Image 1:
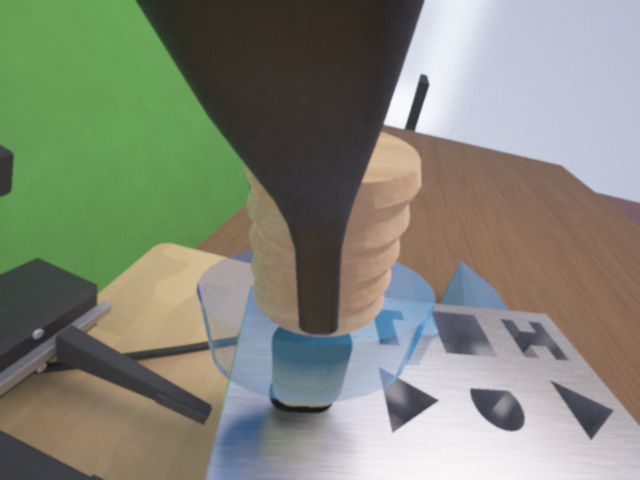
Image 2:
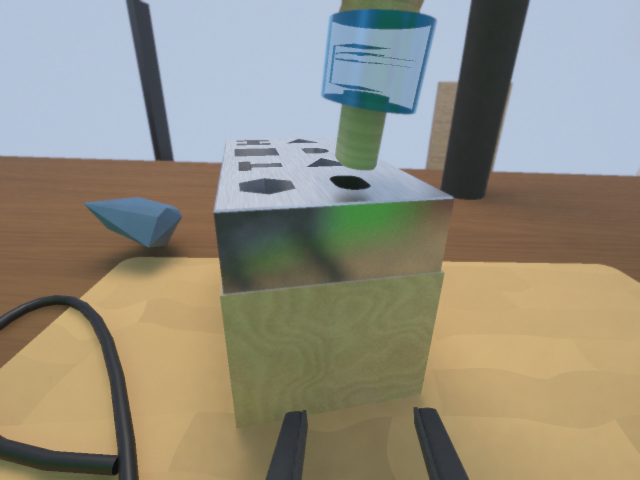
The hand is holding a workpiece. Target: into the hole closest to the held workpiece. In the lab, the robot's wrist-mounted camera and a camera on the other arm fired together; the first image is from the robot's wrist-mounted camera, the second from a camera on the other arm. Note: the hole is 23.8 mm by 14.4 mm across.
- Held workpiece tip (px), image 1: [307, 385]
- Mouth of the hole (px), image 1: [302, 392]
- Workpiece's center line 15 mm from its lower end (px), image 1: [310, 362]
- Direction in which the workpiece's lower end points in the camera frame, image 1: [-0.09, 0.79, 0.61]
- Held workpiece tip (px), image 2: [354, 162]
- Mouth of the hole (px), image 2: [349, 182]
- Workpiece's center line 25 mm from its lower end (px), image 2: [365, 96]
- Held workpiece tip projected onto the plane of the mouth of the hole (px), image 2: [353, 181]
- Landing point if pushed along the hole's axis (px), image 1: [304, 398]
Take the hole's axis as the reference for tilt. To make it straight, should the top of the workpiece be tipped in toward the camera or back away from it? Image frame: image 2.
It should be tipped 2 degrees back away from the camera.
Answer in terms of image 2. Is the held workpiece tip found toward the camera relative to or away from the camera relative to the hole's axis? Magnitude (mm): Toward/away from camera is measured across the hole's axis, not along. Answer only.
1.4 mm away
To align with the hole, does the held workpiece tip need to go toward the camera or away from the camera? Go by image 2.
Toward
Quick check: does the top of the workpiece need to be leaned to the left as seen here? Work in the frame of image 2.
Yes.
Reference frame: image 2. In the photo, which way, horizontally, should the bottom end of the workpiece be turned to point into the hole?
Right
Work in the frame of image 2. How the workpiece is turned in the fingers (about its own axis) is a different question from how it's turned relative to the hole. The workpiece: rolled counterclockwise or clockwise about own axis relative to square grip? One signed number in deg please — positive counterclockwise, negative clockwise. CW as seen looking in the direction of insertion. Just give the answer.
+5
